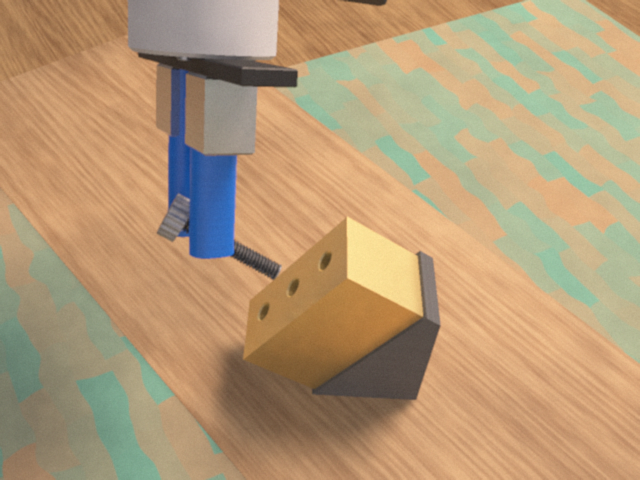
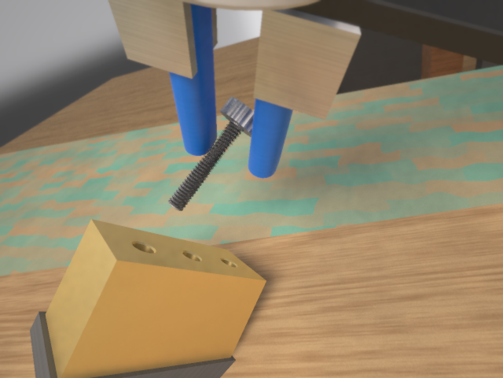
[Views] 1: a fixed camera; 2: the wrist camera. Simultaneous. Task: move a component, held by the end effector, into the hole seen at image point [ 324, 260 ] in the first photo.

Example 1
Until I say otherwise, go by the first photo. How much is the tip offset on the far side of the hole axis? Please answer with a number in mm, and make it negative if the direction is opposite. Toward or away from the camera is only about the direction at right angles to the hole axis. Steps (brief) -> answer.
The first photo: tip at (277, 272), hole at (324, 260)
The second photo: tip at (174, 206), hole at (144, 247)
Let g be the gap along the axis, d the offset away from the first photo's camera, and s the offset downward in the first photo
s ≈ 14.0 mm
In the first photo it looks 15.7 mm out along the axis: 0.89 g + 0.46 d - 0.01 s = 15.7
In the second photo it looks 4.5 mm across the axis (right is positive): 0.96 d + 0.26 s = 4.5
Solving: g = 17.3 mm, d = 0.9 mm
=> 0.9

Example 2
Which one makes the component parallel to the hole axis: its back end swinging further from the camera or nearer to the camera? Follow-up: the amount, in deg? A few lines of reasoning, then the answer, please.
If it were straight, the component would be seen about 66° from end-on
It's seen about 78° from end-on
Its back end leans 78 - 66 = 12° further from the camera, so its tip points nearer to the camera
=> Nearer, 12°
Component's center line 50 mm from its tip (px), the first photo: (174, 217)
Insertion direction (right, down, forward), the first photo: [0.79, 0.42, 0.44]
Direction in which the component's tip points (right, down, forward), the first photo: [0.85, 0.48, 0.23]
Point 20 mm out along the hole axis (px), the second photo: (165, 201)
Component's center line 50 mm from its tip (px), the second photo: (243, 117)
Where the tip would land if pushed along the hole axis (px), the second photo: (157, 241)
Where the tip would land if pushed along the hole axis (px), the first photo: (309, 288)

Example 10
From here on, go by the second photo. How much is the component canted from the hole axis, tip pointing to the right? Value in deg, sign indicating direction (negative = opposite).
-12

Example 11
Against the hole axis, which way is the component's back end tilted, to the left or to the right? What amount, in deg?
Right, 12°
